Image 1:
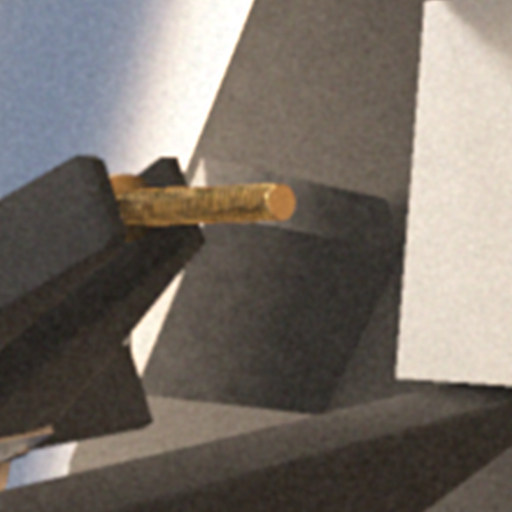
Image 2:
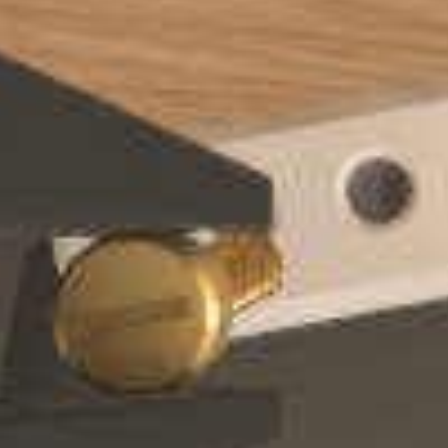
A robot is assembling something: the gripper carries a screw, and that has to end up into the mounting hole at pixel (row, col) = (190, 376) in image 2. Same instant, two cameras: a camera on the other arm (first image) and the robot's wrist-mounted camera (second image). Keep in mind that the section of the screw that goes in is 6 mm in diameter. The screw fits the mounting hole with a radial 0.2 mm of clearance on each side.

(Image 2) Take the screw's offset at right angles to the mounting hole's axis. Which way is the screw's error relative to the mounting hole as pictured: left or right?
Left
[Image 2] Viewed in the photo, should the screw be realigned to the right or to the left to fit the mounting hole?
Right
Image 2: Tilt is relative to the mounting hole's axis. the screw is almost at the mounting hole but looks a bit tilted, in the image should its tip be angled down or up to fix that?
its tip should be angled down.
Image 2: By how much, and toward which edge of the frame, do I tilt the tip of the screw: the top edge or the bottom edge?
5° toward the bottom edge
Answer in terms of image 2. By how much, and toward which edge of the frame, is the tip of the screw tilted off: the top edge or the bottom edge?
5° toward the top edge
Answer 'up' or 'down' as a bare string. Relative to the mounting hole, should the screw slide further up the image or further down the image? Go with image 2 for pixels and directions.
up
